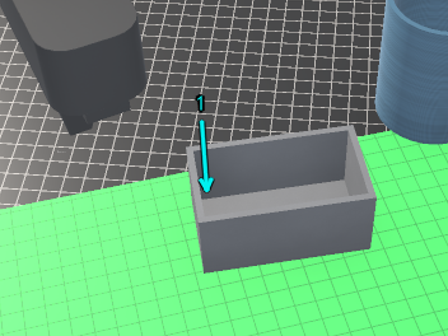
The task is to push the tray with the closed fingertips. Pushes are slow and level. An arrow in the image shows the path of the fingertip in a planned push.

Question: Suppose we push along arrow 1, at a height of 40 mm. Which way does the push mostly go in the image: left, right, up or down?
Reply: down

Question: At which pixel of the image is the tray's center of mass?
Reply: [279, 203]

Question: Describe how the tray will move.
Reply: It slides, and turns counterclockwise by about 30° (seen from above).
